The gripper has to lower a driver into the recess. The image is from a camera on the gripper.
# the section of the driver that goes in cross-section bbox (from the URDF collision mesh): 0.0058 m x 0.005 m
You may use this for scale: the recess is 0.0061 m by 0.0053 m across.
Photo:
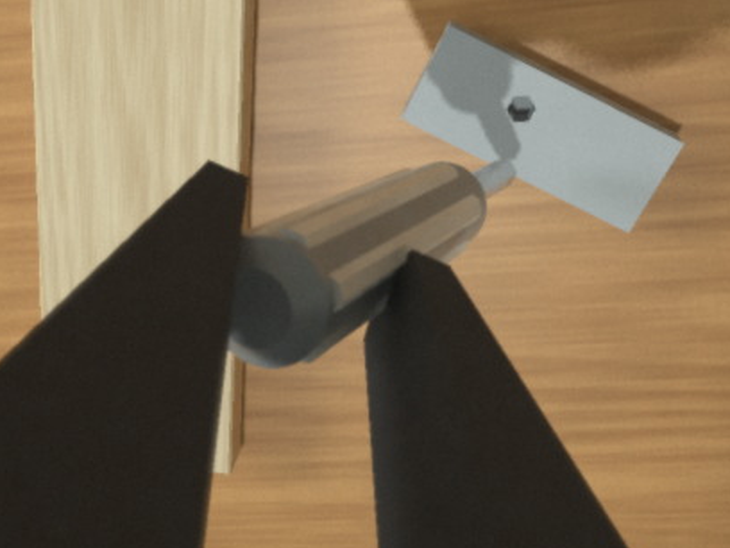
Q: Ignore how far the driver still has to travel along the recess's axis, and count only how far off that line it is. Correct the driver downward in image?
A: No
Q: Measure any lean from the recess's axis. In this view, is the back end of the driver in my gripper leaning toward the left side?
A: Yes
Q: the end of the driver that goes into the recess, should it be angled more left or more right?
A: left
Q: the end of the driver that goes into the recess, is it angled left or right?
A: right
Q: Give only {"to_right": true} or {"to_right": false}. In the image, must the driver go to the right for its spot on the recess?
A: {"to_right": true}
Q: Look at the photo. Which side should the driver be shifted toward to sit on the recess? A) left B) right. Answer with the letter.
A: B
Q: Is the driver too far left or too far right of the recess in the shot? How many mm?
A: Left, 3 mm
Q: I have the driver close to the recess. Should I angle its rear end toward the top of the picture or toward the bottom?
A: Bottom
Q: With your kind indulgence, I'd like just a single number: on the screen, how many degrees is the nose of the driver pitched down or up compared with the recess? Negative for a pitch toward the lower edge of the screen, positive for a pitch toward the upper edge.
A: -7°
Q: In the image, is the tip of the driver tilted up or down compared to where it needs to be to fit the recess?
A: down
